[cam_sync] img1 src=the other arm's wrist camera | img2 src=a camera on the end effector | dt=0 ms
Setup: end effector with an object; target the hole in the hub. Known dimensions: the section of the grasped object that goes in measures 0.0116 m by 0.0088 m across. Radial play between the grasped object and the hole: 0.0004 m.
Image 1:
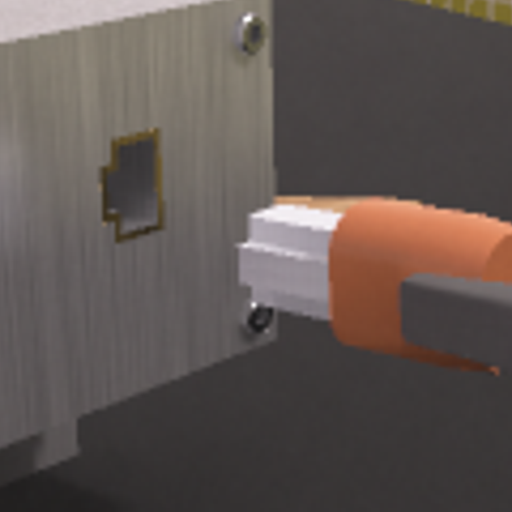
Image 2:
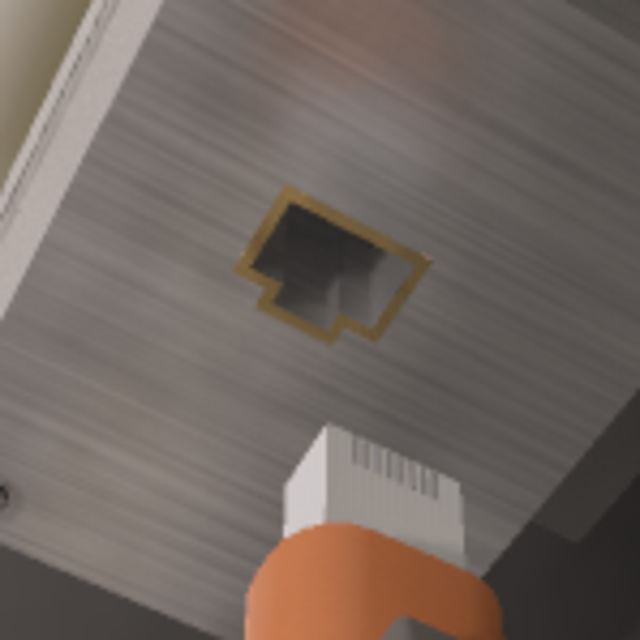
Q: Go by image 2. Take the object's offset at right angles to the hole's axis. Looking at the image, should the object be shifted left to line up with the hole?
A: Yes
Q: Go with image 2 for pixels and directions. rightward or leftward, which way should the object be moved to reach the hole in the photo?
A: leftward
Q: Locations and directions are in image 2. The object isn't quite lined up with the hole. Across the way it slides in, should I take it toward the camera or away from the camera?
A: toward
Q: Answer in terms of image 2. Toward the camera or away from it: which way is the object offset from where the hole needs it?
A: Away
